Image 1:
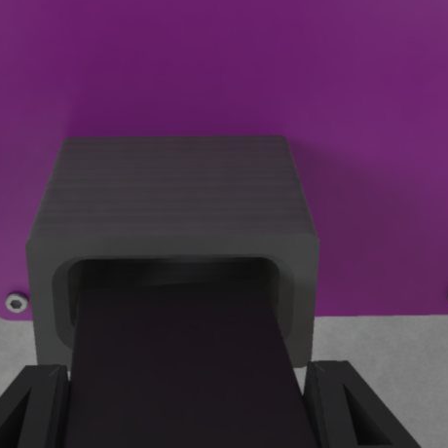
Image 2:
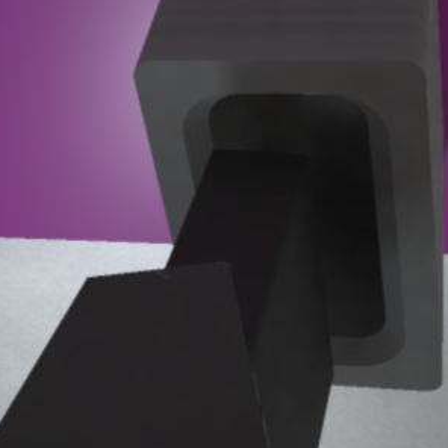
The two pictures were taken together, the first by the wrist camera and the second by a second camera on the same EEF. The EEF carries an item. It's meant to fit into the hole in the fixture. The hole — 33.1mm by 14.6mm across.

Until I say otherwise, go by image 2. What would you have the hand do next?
Swing the item's tail end 5.1 deg right and 3.6 deg away from the camera, pivoting on its leading end. Then guide it straight in.
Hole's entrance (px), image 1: (173, 305)
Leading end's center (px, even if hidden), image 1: (172, 308)
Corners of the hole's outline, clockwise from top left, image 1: (63, 267), (282, 264), (278, 341), (69, 344)
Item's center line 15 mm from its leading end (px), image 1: (180, 377)
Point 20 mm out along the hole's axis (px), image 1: (172, 408)
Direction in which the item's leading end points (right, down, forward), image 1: [-0.10, -0.29, 0.95]
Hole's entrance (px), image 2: (299, 240)
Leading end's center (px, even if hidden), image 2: (276, 264)
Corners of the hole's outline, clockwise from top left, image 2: (199, 108), (363, 109), (387, 355), (246, 347)
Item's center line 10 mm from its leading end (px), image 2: (252, 347)
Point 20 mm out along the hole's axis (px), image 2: (271, 430)
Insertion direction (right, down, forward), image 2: [0.17, -0.55, 0.82]
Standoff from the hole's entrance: 2.9 mm
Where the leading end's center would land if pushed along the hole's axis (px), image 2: (280, 240)
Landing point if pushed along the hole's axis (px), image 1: (172, 295)
